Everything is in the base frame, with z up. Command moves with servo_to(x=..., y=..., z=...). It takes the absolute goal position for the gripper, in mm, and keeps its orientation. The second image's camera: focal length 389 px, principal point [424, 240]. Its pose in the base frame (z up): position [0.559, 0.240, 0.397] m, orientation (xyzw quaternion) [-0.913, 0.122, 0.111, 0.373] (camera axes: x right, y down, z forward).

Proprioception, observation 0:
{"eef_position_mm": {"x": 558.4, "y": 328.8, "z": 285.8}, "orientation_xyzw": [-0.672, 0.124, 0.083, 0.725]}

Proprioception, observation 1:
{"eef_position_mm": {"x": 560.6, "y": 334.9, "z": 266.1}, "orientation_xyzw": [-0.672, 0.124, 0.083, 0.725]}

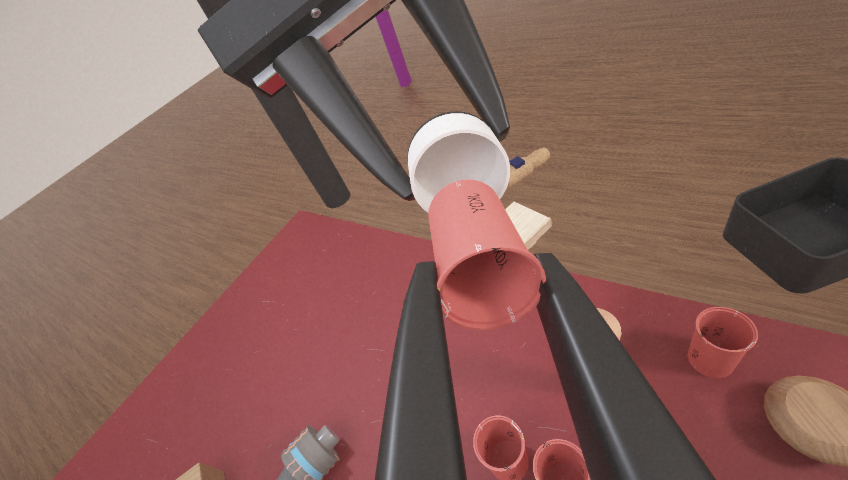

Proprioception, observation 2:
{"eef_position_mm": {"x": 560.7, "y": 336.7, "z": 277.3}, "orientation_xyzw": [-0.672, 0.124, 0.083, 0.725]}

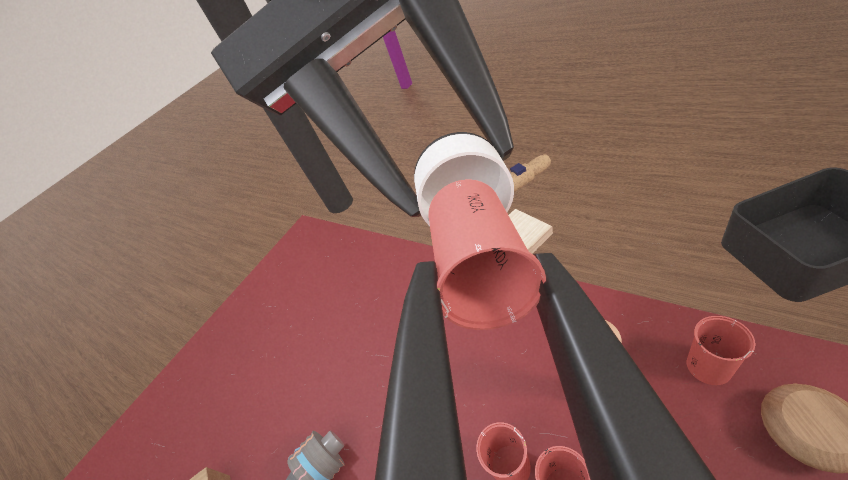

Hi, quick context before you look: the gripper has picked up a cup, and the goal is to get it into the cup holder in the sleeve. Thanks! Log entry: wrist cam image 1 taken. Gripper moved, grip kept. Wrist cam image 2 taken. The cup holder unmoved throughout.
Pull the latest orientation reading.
[-0.672, 0.124, 0.083, 0.725]

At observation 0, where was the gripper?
{"x": 558.4, "y": 328.8, "z": 285.8}
